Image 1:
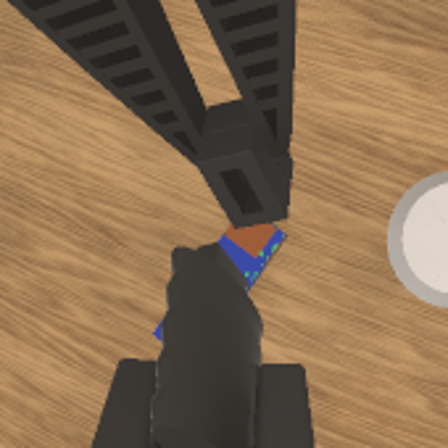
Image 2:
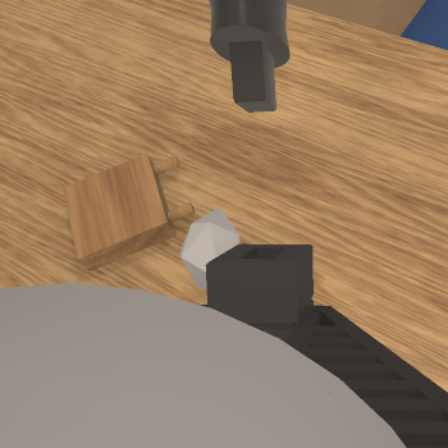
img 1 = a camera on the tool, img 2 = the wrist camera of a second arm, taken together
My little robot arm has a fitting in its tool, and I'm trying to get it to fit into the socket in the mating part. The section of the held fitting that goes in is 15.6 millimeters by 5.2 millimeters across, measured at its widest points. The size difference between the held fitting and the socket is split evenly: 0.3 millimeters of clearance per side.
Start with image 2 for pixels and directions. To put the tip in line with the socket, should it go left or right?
right
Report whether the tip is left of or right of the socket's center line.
left
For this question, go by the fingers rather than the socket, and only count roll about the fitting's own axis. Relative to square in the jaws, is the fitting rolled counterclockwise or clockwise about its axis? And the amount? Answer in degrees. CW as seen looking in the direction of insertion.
counterclockwise, 22°
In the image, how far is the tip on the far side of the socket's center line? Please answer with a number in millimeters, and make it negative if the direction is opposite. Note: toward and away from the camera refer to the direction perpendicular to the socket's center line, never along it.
-3.3
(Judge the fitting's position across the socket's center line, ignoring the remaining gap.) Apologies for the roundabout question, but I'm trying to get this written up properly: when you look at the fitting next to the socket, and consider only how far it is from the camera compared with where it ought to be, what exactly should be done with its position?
Move it farther from the camera
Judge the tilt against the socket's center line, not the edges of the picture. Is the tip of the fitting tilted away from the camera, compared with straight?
No
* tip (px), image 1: [222, 263]
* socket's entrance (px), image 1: [242, 193]
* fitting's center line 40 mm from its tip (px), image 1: [209, 425]
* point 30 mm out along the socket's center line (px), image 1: [226, 287]
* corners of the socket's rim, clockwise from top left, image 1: [218, 173], [240, 168], [264, 211], [243, 215]
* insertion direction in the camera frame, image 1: [0.07, -0.64, 0.77]
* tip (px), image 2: [256, 107]
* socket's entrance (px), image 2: [263, 252]
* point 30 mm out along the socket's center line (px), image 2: [259, 81]
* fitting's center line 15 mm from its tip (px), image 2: [250, 15]
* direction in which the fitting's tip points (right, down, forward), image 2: [0.06, 0.99, 0.15]
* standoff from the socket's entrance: 25.5 mm
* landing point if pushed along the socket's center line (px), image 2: [260, 254]
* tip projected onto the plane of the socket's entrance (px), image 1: [237, 184]
